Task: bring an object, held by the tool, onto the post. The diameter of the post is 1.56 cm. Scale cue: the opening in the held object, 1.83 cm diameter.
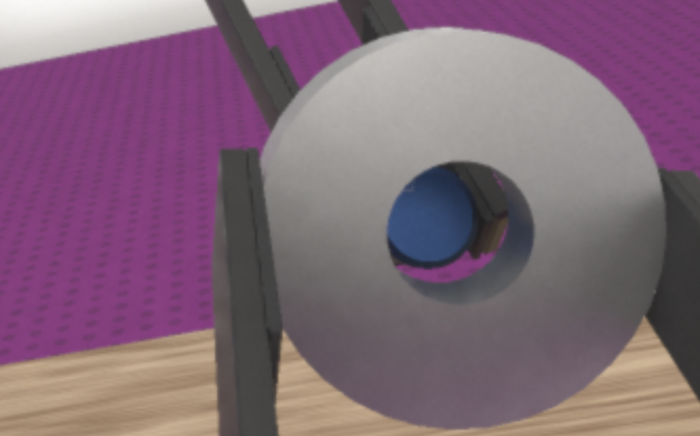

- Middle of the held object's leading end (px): (439, 215)
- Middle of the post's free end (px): (428, 217)
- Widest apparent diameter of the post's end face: 90 px
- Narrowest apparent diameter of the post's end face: 87 px
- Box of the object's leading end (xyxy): [251, 28, 630, 398]
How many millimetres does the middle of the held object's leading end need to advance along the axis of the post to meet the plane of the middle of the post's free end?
Can't tell exactly from nearly end-on: roughly 5 to 25 mm. A side view would settle it.
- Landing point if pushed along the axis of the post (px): (412, 214)
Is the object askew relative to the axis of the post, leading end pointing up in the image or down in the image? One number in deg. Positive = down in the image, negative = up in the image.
-11
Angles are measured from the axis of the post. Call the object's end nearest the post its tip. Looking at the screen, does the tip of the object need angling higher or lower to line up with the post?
Lower
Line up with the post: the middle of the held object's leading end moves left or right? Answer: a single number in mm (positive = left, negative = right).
-2.4
